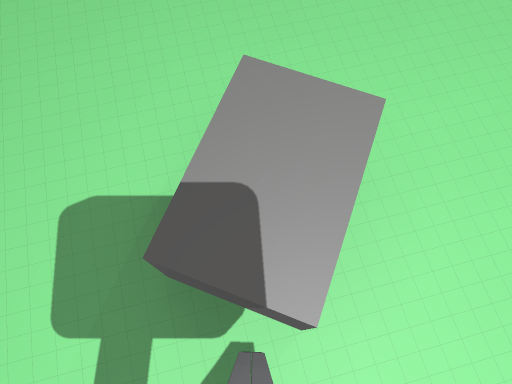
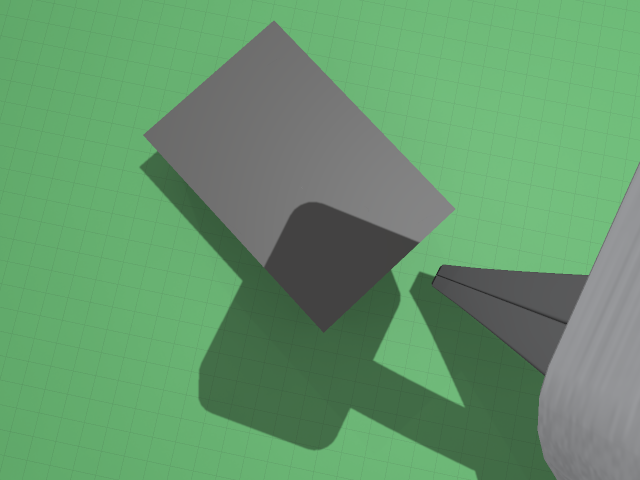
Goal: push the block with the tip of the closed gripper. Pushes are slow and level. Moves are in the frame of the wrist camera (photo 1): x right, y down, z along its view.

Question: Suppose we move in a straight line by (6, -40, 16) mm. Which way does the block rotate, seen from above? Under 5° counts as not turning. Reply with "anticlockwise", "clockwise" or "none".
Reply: none
